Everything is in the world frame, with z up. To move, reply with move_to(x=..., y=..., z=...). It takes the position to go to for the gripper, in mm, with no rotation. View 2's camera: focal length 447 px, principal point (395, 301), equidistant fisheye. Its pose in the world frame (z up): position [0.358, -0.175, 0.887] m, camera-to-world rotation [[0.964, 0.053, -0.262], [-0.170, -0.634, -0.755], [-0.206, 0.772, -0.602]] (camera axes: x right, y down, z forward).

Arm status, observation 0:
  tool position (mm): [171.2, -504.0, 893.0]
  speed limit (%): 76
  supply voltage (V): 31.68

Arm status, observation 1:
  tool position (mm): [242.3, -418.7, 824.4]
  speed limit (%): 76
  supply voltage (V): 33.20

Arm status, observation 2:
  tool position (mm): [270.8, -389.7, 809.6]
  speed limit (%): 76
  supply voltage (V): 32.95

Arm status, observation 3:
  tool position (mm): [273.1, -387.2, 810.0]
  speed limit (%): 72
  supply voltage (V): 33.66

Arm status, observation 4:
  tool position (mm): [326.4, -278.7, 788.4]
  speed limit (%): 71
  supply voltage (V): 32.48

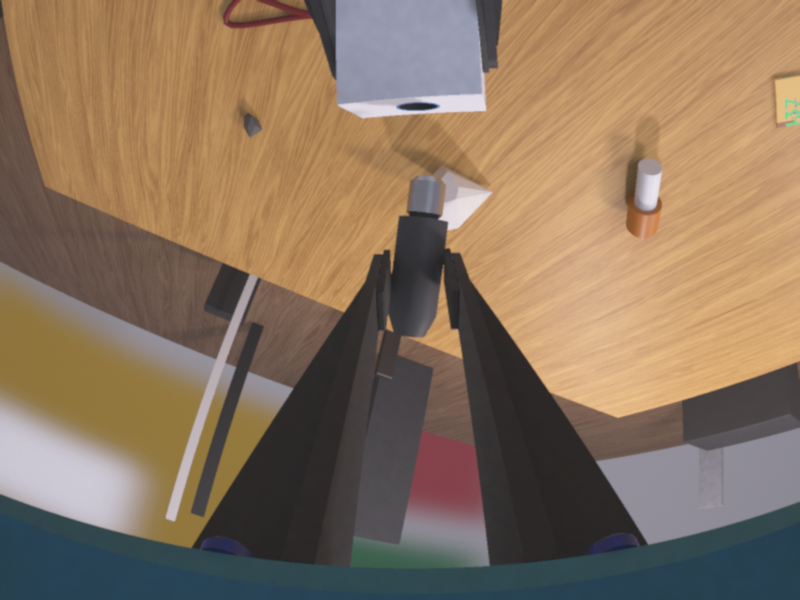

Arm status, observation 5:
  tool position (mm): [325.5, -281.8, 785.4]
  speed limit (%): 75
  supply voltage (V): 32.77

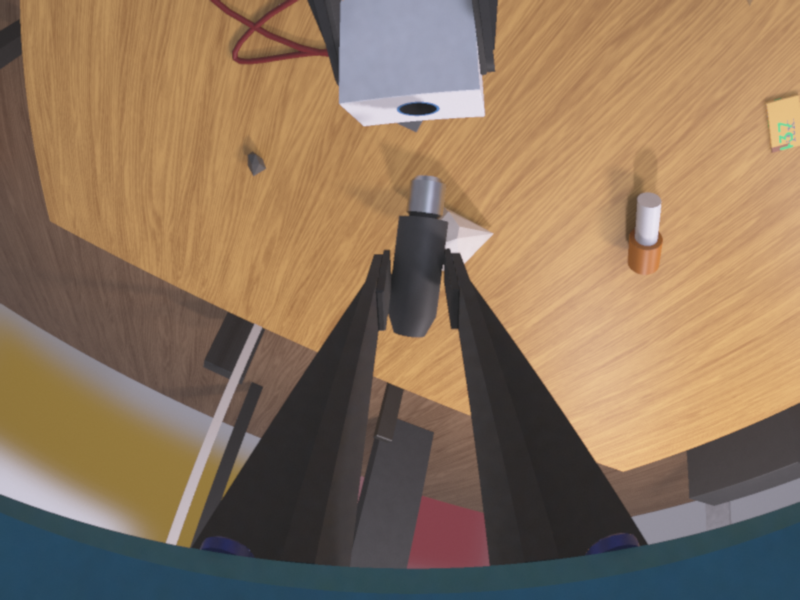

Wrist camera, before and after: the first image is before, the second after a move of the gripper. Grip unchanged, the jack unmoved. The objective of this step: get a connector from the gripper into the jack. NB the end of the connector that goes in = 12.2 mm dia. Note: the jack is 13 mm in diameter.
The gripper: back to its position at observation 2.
move_to(x=270.8, y=-389.7, z=809.6)
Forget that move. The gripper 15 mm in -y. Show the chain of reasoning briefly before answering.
Now at [325.5, -281.8, 785.4]
Move by [0.0, -15.0, 0.0]
x: 325.5 + 0.0 = 325.5
y: -281.8 - 15.0 = -296.8
z: 785.4 + 0.0 = 785.4
=> move_to(x=325.5, y=-296.8, z=785.4)
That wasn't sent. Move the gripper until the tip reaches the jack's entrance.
move_to(x=321.7, y=-263.8, z=769.1)
